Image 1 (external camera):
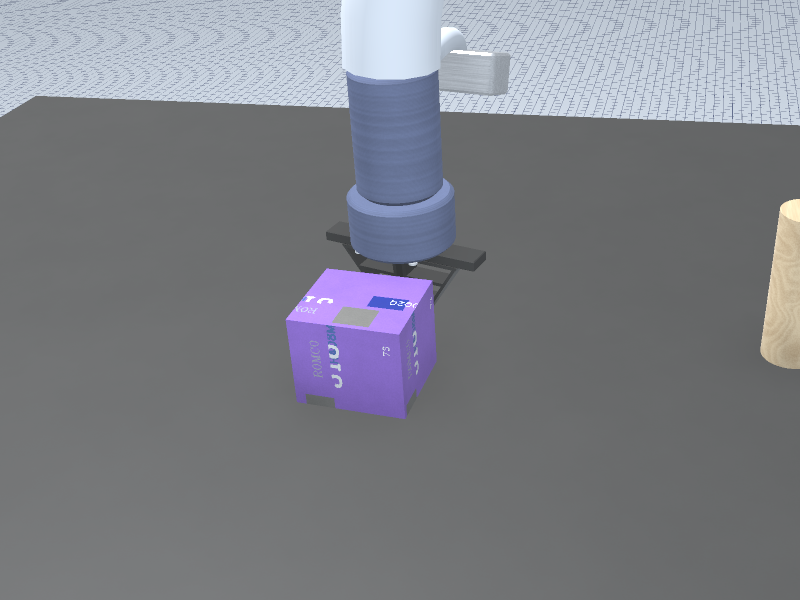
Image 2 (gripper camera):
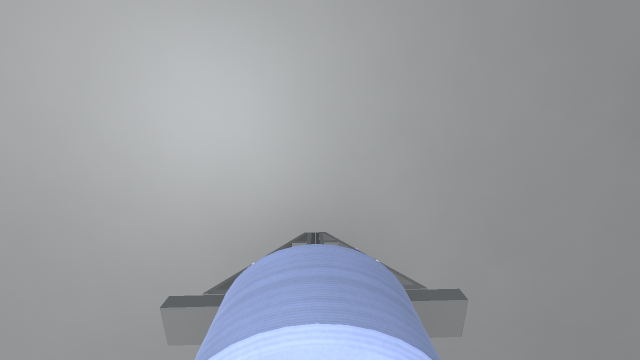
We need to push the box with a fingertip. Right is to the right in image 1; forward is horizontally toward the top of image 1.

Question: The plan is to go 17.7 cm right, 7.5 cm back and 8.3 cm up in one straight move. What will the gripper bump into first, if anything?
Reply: Nothing
